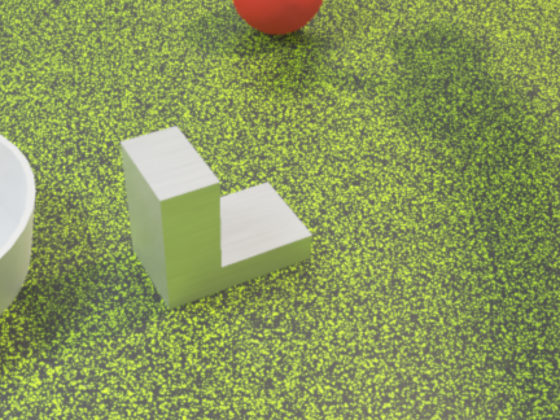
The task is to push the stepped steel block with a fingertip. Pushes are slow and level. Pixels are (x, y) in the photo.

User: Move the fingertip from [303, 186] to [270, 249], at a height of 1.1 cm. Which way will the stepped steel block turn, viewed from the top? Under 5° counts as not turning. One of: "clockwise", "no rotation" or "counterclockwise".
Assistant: clockwise
